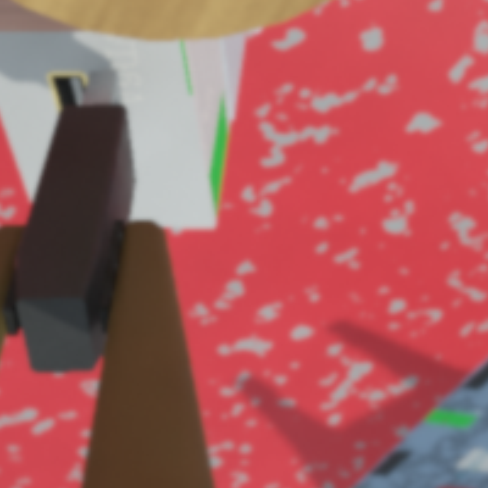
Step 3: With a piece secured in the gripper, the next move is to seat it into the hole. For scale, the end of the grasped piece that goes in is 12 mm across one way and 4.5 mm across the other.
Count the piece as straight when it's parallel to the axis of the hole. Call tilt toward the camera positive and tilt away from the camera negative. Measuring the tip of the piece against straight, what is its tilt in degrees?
-14°
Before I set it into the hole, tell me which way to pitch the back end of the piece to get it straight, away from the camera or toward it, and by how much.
Away from the camera by 14°
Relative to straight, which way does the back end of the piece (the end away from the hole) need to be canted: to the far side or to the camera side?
Far side
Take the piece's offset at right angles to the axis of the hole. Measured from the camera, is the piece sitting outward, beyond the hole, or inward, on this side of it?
Inward
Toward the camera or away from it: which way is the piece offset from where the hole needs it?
Toward
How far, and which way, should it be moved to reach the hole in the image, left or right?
5.1 mm left
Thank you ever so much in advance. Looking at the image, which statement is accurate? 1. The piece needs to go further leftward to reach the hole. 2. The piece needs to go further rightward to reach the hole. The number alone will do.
1
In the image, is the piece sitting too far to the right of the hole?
Yes
